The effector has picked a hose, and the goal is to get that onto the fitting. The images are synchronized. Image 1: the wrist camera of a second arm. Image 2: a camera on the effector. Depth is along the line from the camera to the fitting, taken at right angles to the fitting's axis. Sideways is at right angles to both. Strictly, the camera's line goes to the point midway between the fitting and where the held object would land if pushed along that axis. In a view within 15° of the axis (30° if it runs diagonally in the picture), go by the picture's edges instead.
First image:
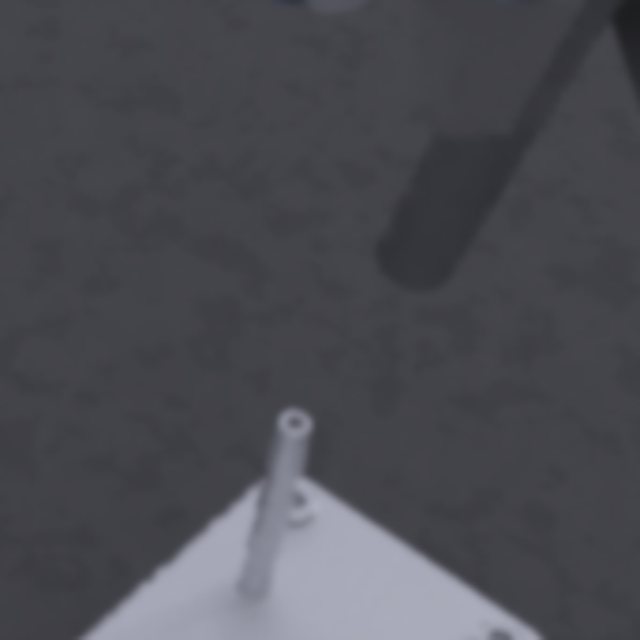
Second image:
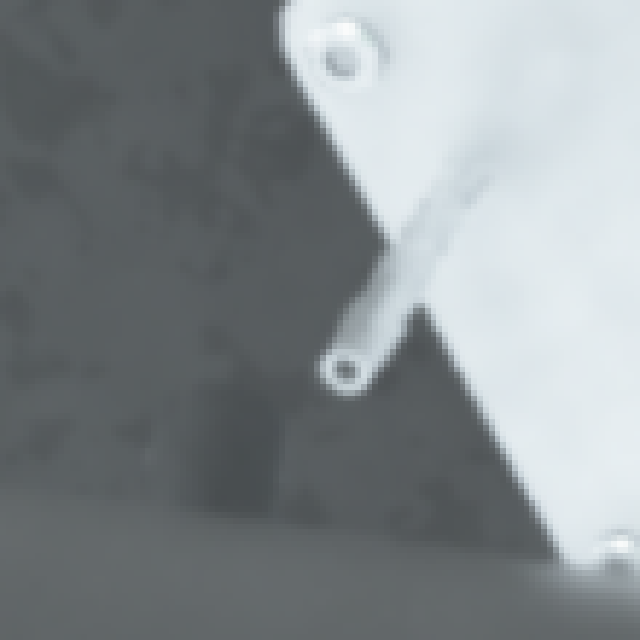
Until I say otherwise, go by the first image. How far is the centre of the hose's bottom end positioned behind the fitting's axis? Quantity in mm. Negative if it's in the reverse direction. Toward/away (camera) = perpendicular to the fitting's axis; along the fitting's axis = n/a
5.5
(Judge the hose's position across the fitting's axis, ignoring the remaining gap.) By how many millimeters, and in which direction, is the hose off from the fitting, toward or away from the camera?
5.5 mm away from the camera
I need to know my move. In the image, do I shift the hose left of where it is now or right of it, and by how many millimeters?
Left of it, 6.9 mm
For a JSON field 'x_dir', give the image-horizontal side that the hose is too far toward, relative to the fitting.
right
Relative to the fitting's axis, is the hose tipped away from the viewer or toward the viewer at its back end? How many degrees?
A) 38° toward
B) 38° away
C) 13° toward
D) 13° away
C
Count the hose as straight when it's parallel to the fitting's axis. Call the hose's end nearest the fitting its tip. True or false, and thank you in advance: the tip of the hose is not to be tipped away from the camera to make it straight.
True
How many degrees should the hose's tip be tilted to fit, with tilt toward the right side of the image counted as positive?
7°
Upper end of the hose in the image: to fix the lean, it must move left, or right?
left
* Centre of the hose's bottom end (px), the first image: [414, 257]
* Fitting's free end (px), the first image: [295, 423]
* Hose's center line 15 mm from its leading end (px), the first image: [464, 169]
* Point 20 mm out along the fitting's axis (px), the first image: [330, 284]
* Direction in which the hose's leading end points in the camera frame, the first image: [-0.04, 0.41, 0.91]
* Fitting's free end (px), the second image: [345, 371]
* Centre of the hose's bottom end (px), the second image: [220, 434]
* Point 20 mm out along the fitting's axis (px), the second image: [237, 551]
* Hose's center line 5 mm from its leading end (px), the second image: [211, 489]
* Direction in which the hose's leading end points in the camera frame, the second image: [0.00, -0.55, 0.83]
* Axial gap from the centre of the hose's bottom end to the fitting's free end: 20.7 mm
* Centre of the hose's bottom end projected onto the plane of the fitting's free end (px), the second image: [337, 255]
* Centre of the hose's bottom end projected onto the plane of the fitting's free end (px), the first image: [372, 401]
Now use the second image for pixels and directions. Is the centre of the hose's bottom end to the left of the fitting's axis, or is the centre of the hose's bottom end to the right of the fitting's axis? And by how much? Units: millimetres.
Left, 4.4 mm
